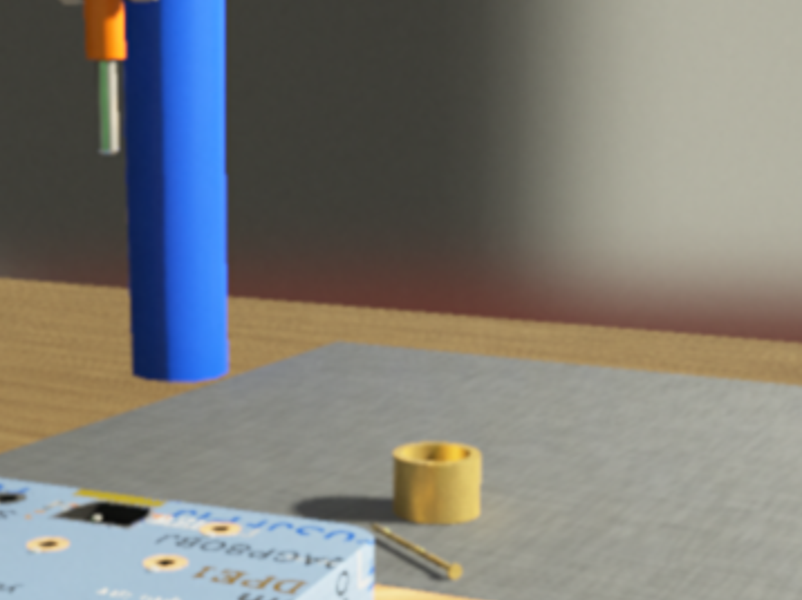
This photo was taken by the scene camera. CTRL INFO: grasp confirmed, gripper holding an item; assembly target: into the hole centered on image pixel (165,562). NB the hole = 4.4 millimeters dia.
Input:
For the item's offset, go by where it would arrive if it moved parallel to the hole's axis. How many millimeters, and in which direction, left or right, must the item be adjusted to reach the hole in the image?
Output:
8.9 mm, right
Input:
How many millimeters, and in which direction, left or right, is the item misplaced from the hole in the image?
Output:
8.9 mm, left
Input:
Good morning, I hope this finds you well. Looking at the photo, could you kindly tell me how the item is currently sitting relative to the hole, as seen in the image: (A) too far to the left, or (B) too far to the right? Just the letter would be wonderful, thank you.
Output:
A
